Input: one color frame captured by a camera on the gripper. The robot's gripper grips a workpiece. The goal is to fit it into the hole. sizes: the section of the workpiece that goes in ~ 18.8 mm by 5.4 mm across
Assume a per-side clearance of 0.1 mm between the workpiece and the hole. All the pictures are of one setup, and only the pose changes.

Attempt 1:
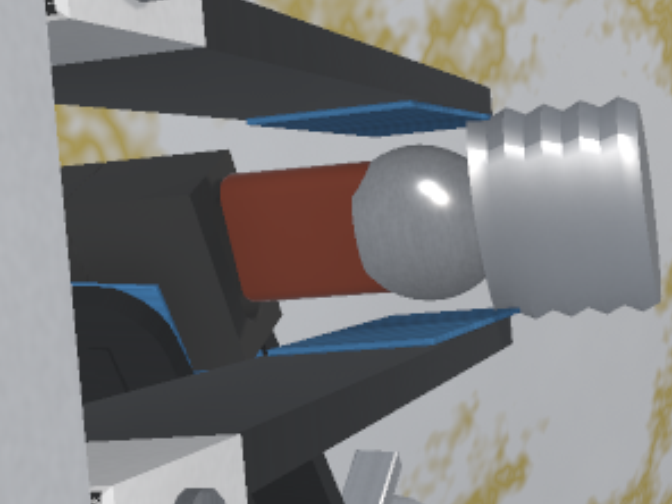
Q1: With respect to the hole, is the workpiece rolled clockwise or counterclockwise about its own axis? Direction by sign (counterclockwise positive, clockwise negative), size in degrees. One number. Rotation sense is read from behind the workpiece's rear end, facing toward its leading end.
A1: -6
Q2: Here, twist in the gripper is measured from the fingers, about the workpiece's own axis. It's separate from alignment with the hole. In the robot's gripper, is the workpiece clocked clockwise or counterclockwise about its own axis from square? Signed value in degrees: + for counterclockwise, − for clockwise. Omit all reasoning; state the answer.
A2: +21

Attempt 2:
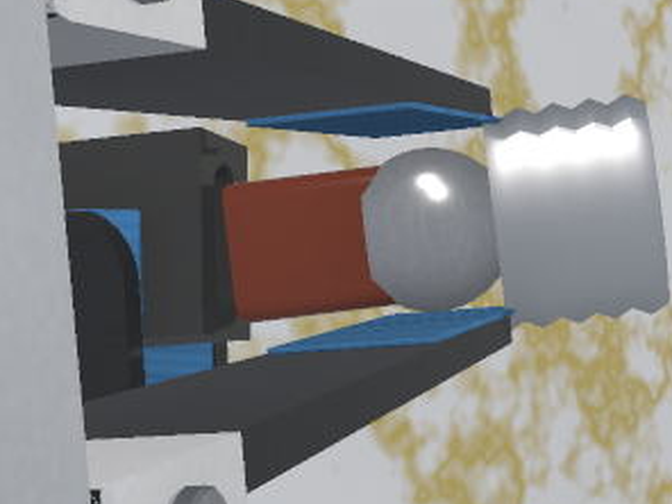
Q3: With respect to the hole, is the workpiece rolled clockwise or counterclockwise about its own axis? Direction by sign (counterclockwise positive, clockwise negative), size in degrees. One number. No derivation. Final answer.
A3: +10
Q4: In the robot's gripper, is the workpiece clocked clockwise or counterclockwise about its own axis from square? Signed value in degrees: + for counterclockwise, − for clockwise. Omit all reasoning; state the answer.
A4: 0
